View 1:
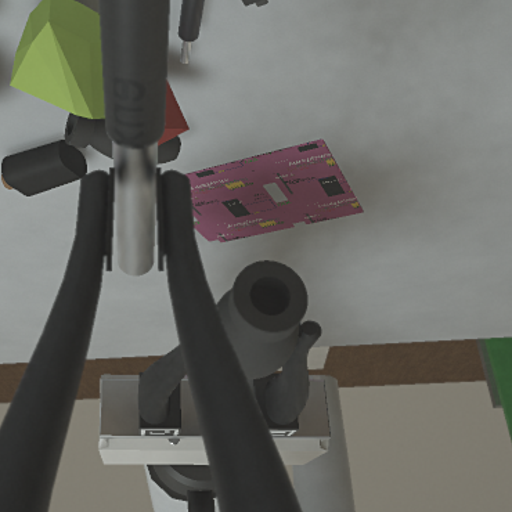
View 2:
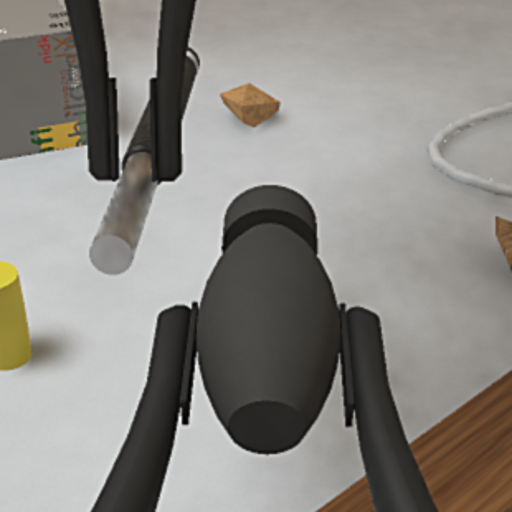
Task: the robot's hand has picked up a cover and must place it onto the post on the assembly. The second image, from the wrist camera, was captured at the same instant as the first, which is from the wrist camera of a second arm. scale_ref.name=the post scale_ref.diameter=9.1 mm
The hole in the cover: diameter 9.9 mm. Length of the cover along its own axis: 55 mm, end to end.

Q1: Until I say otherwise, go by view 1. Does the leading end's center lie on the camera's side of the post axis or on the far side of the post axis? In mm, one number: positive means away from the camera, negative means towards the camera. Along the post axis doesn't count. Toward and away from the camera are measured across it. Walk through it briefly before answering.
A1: View 1: leading end at (270, 295), post at (135, 259)
View 2: leading end at (270, 224), post at (111, 255)
Let g be the gap along the axis, d the offset away from view 1's camera, and s the offset to the right in view 1
s ≈ 33.9 mm
In view 1 it looks 8.9 mm out along the axis: 0.51 g - 0.85 d + 0.16 s = 8.9
In view 2 it looks -17.0 mm out along the axis: 0.47 g + 0.74 d - 0.47 s = -17.0
Solving: g = 2.1 mm, d = -2.8 mm
Answer: -2.8
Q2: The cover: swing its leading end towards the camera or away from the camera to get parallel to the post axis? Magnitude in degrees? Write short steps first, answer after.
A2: Leading end at (270, 295)
50 mm back along its center line: (244, 347)
If it were straight, that would be at (246, 375)
The difference has a component of 26.1 px away from the camera
At about 3.14 px/mm, that's 26.1 / 3.14 = 8.3 mm
Its rear end leans asin(8.3 / 50) = 10° that way, so its leading end points towards the camera
Answer: away, 10°
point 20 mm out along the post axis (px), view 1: (136, 297)
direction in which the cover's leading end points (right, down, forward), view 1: [0.00, -0.49, -0.87]
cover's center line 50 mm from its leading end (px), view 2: (267, 404)
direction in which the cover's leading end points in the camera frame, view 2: [0.01, -0.64, 0.77]
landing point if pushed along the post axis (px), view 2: (270, 219)
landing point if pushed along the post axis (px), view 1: (271, 291)
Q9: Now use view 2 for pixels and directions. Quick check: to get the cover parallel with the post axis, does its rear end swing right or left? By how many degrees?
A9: left, 2°
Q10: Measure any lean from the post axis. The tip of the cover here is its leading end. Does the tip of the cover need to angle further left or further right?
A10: Further right
